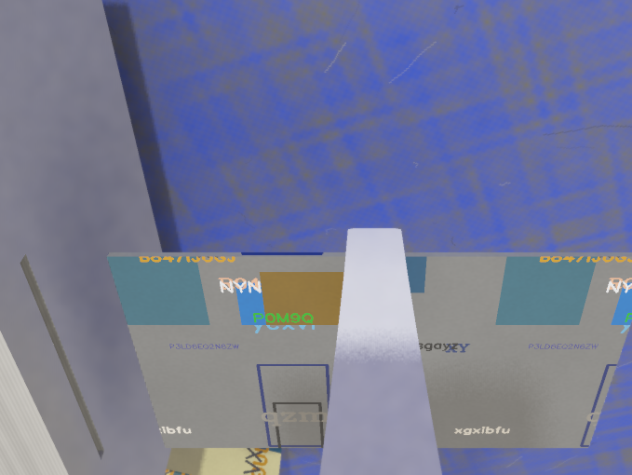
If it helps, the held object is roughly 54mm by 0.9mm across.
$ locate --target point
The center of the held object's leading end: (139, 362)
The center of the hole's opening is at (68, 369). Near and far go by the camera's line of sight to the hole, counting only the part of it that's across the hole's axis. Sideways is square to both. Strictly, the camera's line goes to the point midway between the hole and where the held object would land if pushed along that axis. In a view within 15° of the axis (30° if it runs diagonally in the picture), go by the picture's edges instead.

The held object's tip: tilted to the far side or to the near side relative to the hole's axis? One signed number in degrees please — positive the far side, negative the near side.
0
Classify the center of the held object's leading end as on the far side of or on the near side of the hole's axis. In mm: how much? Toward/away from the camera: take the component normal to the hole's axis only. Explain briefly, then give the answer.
Tip at (139, 362), hole at (68, 369)
Gap along the axis ≈ 11.9 mm
Pushed straight in, it lands at (73, 362)
Its miss has a component of 4.4 px to the far side
Scale that way ≈ 2.39 px/mm
Offset = 4.4 / 2.39 = 1.8 mm
Answer: Far side, 1.8 mm
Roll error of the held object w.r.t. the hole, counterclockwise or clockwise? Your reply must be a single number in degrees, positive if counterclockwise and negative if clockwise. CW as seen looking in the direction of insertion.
0
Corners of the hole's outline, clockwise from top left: (26, 255), (104, 449), (100, 458), (20, 265)
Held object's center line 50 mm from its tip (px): (417, 362)
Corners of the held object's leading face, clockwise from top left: (109, 258), (164, 439), (163, 443), (107, 262)
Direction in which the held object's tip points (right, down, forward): [-1.00, 0.00, 0.00]
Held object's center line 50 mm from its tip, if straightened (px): (417, 362)
